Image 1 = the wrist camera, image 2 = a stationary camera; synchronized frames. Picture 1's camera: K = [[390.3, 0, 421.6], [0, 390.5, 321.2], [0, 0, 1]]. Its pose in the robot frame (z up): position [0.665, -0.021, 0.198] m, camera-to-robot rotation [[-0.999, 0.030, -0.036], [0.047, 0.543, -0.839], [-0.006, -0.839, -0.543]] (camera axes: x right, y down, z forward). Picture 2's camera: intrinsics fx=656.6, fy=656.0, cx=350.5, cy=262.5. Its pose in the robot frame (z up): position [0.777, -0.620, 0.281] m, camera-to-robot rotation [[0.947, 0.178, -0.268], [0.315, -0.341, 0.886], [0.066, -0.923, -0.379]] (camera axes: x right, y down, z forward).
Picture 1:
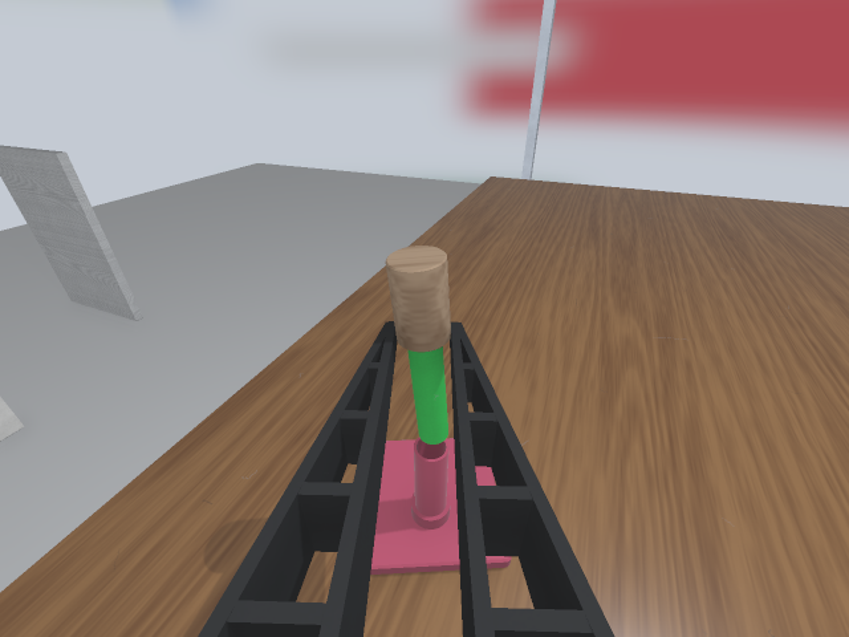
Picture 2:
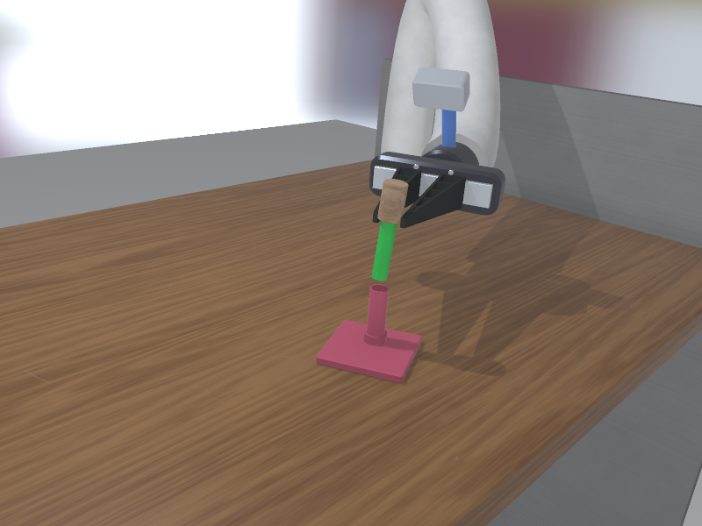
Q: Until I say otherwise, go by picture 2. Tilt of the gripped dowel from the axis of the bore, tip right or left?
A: Left

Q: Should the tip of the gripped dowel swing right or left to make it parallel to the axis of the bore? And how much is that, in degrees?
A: Right, 4 deg

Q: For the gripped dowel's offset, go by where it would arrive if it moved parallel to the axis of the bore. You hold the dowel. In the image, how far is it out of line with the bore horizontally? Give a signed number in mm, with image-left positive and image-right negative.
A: +1 mm

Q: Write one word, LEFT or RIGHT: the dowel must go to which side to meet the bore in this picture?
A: RIGHT

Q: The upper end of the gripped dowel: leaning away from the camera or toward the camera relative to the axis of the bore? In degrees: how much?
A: Toward, 1 deg
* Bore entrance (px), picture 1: [431, 446]
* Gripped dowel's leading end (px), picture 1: [433, 432]
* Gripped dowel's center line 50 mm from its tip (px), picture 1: [424, 338]
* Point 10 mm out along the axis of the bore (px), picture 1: [431, 431]
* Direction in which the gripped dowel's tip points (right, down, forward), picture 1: [0.08, 0.83, 0.55]
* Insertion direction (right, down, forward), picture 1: [0.01, 0.84, 0.54]
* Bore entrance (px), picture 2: [379, 288]
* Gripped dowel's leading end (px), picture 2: [379, 277]
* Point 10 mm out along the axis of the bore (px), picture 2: [380, 277]
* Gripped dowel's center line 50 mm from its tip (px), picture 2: [389, 221]
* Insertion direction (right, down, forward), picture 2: [-0.07, 0.92, 0.38]
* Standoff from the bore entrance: 9 mm
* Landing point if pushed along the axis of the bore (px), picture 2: [378, 287]
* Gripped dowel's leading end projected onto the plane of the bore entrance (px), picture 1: [433, 446]
